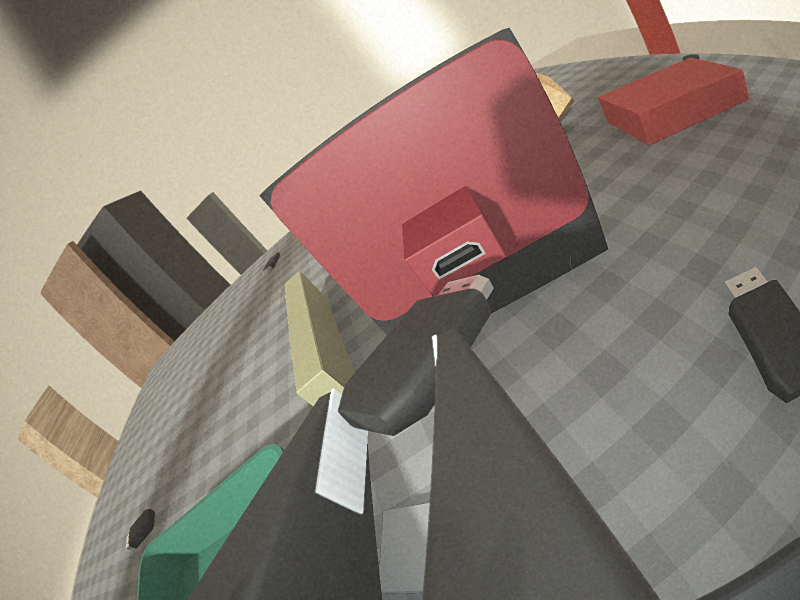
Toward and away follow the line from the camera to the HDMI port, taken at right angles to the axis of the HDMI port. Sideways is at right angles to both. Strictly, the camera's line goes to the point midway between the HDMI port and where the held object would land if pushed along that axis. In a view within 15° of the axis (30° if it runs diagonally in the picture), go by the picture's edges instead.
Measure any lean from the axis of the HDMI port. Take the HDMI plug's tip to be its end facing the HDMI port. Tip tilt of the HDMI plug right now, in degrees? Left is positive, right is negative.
-33.7°
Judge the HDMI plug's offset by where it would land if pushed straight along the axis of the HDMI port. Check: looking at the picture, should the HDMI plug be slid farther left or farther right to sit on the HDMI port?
Farther left
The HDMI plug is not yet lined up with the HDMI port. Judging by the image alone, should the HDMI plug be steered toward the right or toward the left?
Toward the left
